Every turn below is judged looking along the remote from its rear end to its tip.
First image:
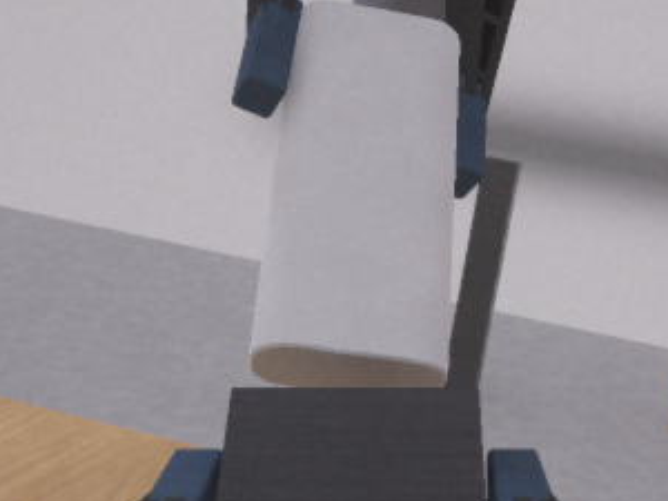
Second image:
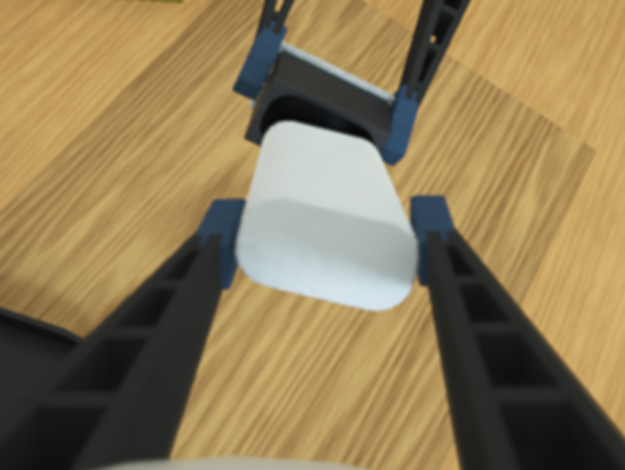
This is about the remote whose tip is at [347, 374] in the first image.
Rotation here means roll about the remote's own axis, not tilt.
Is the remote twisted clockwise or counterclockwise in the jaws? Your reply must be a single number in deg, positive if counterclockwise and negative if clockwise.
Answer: -16

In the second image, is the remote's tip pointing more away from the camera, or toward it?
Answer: Away

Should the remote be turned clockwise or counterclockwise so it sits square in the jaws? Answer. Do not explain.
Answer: Counterclockwise
